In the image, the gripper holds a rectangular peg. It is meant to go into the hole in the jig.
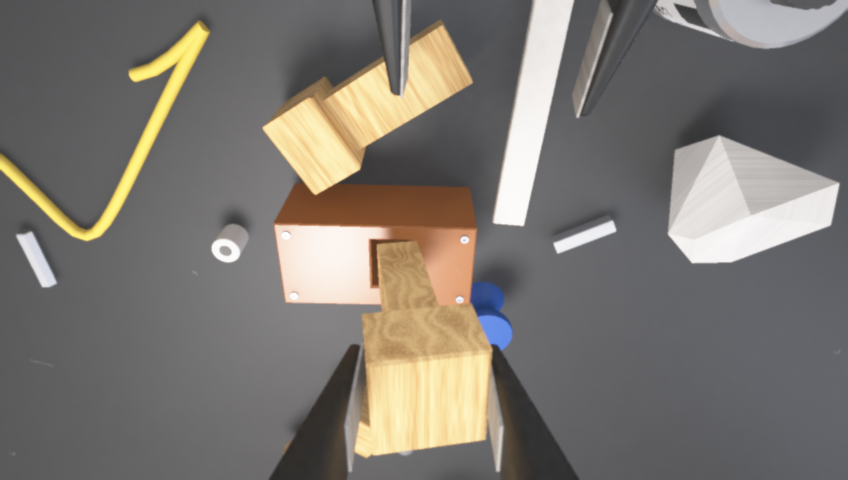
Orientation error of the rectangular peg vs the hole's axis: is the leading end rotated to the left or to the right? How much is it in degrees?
Left, 9 deg

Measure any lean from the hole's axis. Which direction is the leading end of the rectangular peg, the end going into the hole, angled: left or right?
left

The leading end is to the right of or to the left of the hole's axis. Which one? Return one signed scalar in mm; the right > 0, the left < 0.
+3.7

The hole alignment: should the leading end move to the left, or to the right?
Left

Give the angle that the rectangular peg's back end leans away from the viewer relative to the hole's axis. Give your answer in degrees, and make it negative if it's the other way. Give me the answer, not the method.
-6

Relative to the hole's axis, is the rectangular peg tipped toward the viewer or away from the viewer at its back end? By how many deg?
Toward, 6 deg

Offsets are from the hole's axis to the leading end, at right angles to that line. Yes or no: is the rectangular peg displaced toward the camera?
Yes

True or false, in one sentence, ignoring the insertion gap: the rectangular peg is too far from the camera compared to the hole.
False, it is not too far from the camera.

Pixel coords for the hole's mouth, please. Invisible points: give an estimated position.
(390, 264)

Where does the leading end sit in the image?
(397, 268)

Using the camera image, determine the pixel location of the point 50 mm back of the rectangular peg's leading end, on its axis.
(413, 333)

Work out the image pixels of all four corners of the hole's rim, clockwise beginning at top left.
(370, 240), (409, 241), (409, 287), (371, 286)

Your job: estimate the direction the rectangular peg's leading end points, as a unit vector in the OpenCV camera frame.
[-0.16, -0.43, 0.89]

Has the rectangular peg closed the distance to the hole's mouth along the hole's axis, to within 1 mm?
No

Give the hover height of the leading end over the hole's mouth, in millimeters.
10.1 mm

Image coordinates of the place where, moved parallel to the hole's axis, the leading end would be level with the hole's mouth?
(398, 256)
